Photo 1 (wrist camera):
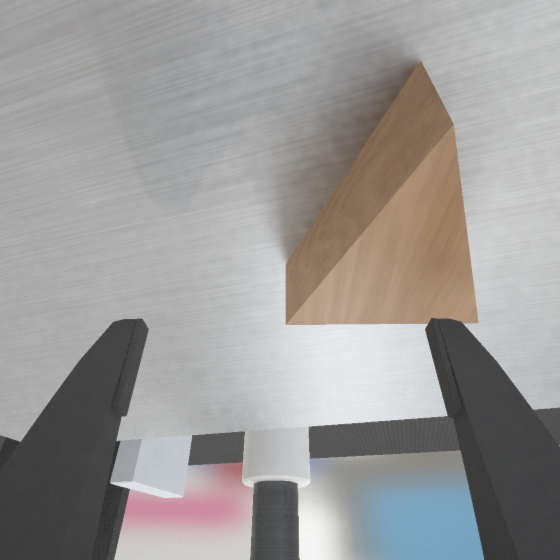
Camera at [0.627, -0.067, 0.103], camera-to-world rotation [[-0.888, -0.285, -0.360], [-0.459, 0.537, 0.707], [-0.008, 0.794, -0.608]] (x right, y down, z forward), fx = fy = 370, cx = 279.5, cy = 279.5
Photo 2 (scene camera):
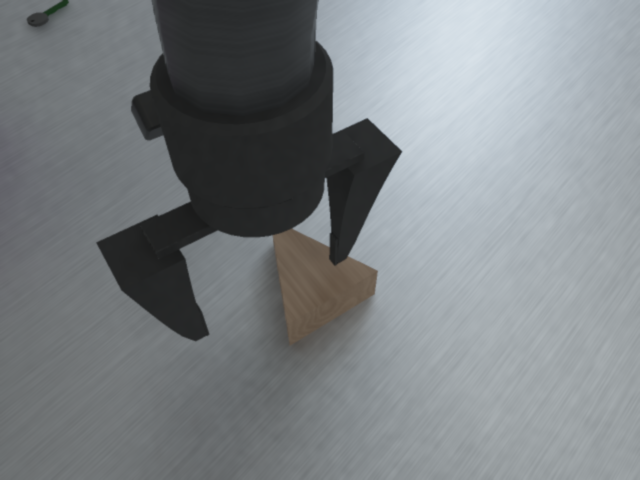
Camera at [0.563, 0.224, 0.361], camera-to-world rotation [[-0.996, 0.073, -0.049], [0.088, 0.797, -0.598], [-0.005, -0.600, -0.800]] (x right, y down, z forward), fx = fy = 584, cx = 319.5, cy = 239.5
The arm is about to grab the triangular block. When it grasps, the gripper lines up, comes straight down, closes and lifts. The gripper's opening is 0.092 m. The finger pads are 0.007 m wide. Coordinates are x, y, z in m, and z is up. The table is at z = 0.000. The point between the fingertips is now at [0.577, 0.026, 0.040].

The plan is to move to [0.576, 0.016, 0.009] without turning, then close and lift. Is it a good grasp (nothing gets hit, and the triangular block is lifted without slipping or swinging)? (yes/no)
no
